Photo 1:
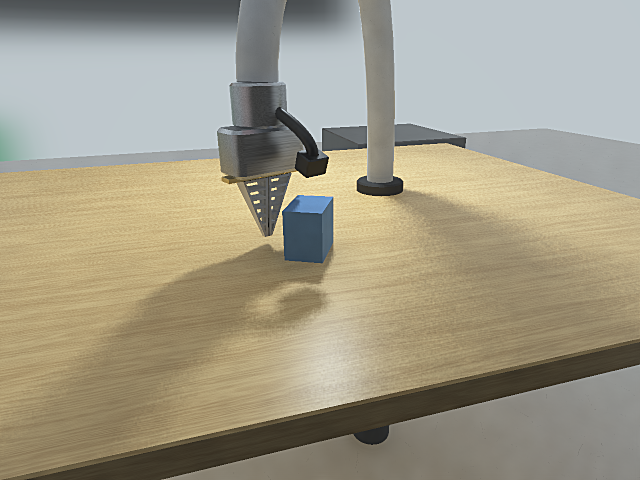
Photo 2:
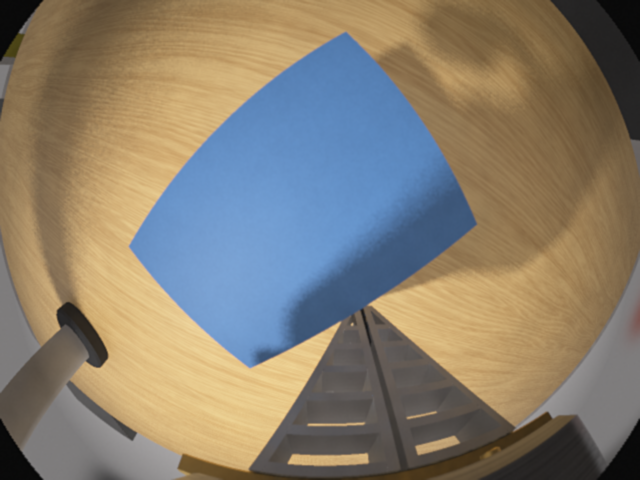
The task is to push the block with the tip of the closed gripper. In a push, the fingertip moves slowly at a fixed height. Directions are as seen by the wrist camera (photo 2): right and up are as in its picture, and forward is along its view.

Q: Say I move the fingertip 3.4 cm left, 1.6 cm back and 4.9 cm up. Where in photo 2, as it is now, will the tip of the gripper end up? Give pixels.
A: (288, 212)

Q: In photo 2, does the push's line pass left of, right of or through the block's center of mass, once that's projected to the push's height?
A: Left of it

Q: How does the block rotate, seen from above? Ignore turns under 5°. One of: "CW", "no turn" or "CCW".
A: CW

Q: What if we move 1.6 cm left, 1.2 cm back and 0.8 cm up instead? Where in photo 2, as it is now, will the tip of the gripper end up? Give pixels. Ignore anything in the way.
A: (329, 302)

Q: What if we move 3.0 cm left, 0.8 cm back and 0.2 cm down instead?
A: (301, 320)

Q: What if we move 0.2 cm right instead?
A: (363, 311)
